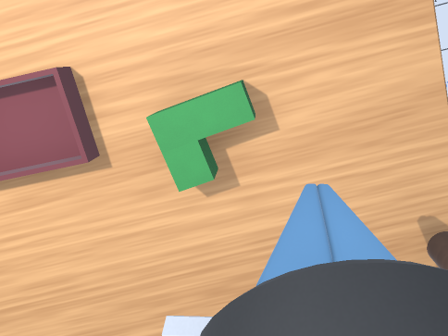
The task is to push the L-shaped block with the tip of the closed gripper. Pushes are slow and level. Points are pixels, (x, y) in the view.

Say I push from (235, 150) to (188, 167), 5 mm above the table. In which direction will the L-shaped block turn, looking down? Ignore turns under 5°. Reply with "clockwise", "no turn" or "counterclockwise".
clockwise
